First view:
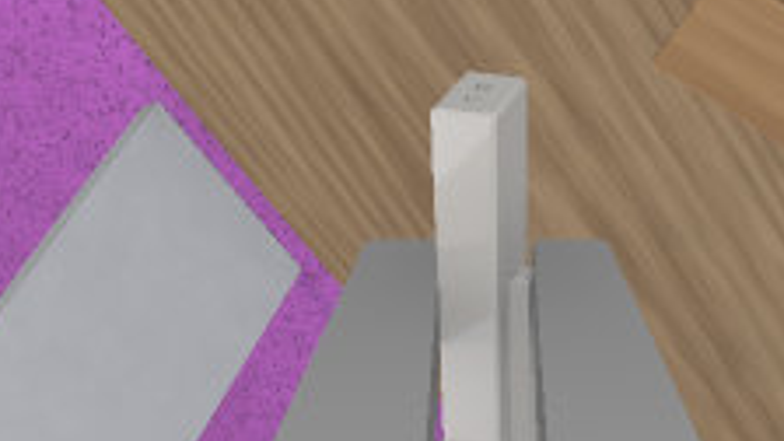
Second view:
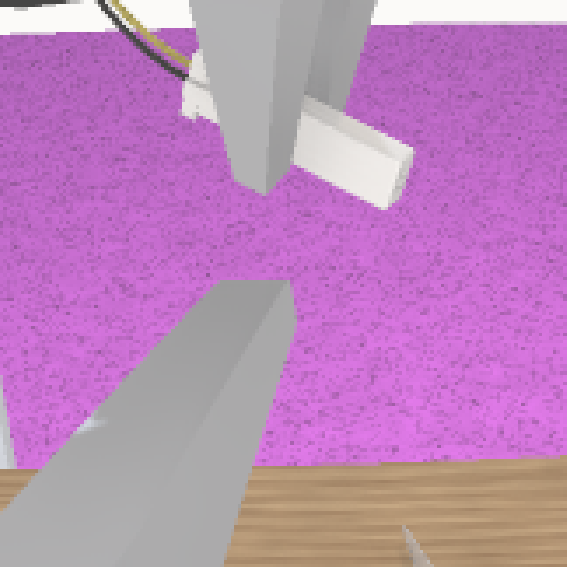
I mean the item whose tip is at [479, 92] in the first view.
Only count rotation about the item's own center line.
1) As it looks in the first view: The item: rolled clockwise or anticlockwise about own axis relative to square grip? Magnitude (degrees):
19.0° clockwise

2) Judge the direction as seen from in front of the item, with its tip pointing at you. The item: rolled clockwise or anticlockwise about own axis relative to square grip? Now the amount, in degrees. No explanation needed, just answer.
19.0° clockwise

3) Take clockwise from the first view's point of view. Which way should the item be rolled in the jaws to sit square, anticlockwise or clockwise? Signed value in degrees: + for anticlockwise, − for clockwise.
19.0

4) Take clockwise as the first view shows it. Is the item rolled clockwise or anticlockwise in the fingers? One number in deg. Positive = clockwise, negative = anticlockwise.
19.0
